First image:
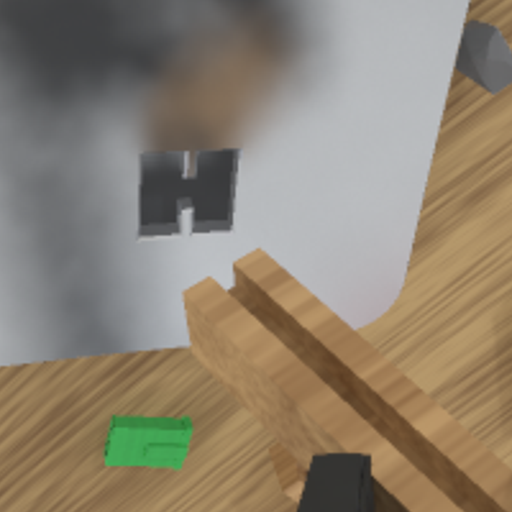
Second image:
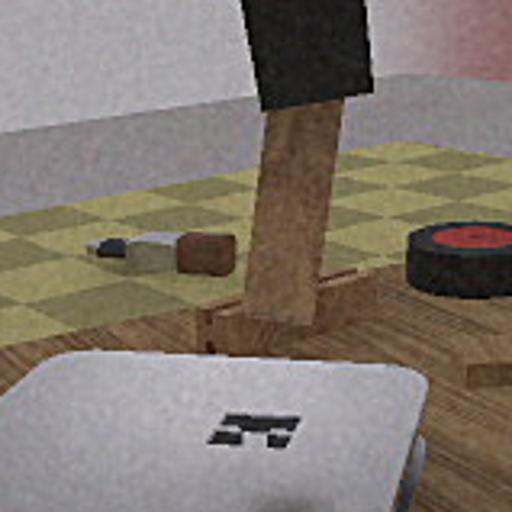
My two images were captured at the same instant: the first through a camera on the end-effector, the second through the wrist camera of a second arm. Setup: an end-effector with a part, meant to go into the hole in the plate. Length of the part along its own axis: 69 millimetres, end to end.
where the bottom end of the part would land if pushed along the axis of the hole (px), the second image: (280, 427)
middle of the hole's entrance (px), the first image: (189, 195)
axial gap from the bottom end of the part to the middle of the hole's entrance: 26.5 mm
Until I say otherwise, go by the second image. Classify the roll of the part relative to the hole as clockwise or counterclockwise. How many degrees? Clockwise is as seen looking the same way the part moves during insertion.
counterclockwise, 12°
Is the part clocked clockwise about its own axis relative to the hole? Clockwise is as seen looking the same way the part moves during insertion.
no
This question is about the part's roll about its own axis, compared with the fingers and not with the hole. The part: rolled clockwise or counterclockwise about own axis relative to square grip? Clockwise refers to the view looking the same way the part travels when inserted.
clockwise
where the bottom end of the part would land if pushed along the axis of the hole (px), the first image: (199, 220)
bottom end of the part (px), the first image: (224, 301)
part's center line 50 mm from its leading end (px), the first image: (424, 489)
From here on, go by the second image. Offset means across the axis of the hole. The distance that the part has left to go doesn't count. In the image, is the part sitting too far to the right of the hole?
Yes
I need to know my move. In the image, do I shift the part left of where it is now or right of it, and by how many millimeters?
Left of it, 6.2 mm
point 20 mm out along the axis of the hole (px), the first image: (206, 253)
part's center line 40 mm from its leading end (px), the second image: (303, 130)
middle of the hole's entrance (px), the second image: (254, 429)
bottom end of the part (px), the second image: (277, 317)
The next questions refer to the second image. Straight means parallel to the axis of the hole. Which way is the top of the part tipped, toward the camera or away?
away
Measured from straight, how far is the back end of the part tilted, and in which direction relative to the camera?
24°, away from the camera
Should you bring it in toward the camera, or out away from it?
In toward the camera
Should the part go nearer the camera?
Yes
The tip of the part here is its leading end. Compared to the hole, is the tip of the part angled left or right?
Left.
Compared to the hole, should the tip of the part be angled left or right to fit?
Right.
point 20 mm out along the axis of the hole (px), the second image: (251, 347)
